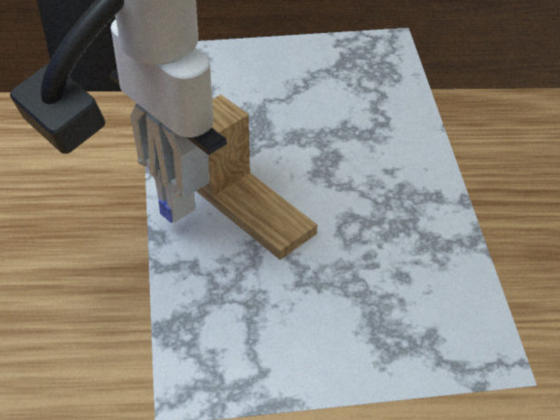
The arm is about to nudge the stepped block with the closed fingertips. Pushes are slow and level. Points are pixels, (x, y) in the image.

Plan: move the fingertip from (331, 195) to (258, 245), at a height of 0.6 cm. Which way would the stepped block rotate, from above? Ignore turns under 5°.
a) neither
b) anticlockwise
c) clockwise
c
